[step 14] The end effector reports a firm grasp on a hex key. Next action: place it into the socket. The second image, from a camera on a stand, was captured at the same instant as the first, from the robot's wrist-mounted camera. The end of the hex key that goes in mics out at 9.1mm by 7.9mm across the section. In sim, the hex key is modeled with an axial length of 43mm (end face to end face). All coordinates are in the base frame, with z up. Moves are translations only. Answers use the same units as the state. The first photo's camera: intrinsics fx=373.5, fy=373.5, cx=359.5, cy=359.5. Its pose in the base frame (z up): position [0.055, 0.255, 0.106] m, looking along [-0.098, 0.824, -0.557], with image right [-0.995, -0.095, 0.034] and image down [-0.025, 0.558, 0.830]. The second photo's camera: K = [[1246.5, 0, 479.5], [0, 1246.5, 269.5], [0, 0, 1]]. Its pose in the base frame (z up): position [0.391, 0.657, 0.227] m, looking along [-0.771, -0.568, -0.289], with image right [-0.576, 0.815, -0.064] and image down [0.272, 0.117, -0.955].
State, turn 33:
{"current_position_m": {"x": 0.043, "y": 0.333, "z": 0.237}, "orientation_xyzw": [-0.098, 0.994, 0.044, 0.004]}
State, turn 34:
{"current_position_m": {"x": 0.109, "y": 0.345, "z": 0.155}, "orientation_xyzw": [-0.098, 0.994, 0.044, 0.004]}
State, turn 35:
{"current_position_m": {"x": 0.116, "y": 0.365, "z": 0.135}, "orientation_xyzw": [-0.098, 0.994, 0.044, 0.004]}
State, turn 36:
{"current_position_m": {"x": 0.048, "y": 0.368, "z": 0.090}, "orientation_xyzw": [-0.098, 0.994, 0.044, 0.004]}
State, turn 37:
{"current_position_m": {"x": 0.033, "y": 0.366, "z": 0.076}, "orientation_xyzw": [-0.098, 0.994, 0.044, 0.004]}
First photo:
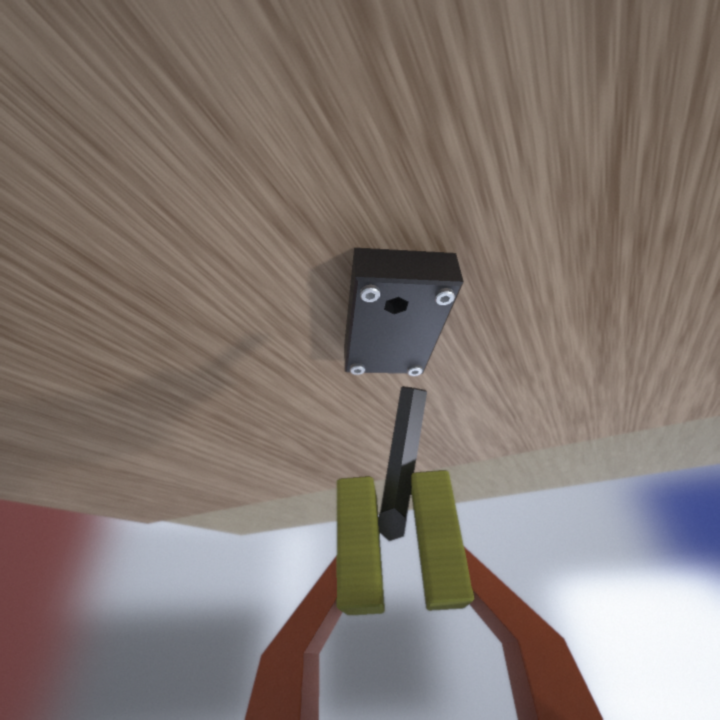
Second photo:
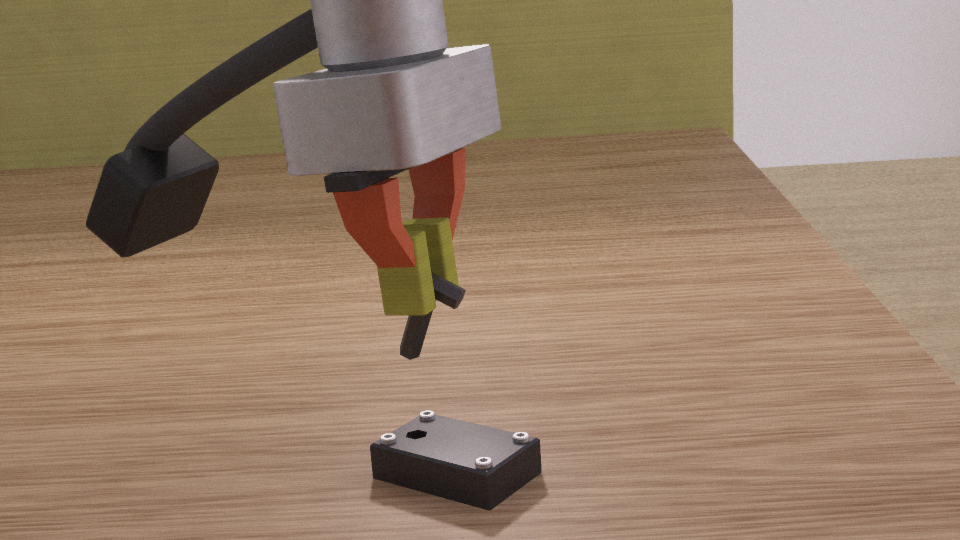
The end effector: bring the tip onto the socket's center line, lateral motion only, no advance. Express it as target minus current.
{"x": 0.002, "y": 0.002, "z": 0.000}
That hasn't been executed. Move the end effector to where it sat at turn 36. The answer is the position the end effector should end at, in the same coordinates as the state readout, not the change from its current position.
{"x": 0.048, "y": 0.368, "z": 0.090}
